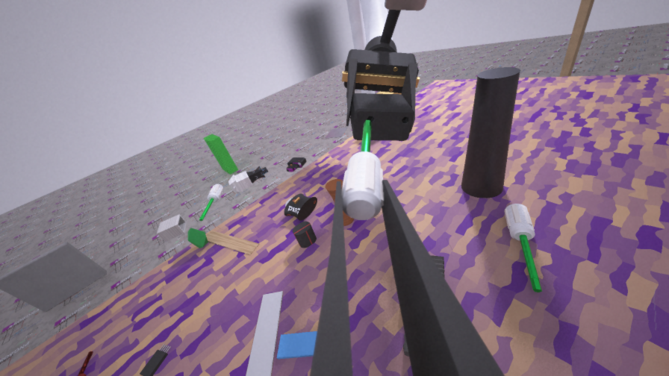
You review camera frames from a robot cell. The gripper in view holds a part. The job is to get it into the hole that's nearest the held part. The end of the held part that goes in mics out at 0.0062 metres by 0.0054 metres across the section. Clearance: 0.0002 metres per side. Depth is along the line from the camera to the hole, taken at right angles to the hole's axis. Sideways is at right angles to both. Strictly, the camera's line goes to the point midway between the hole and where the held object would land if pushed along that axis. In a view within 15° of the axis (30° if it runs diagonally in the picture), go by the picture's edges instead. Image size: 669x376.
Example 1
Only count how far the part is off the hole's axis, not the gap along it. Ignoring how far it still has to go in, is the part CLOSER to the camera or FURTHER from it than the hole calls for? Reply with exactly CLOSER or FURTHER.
CLOSER
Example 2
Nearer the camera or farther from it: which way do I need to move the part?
Farther from it.
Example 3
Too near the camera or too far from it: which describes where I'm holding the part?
Too near the camera.
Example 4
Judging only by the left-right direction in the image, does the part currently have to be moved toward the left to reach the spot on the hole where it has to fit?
No
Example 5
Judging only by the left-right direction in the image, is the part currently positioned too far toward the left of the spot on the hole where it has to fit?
Yes
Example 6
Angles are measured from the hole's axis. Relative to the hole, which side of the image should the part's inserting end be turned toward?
Left
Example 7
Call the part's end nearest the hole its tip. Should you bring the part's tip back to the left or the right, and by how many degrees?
The left, 8°
